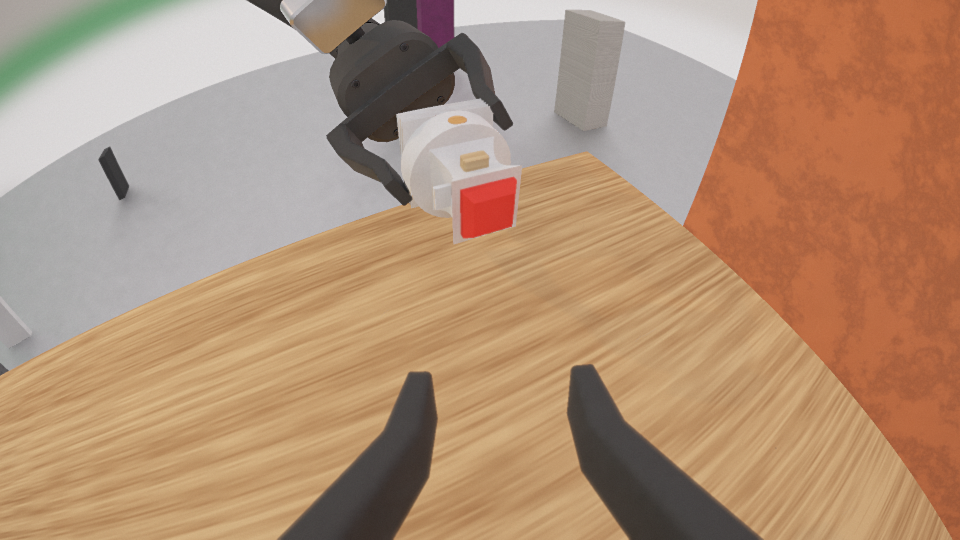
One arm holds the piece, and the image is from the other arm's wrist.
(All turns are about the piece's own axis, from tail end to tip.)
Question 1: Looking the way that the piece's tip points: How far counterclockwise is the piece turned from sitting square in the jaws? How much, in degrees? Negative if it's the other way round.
29
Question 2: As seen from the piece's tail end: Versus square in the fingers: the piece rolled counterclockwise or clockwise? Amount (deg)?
29 deg counterclockwise
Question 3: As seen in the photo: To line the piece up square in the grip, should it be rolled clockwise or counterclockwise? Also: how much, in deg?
29 deg counterclockwise
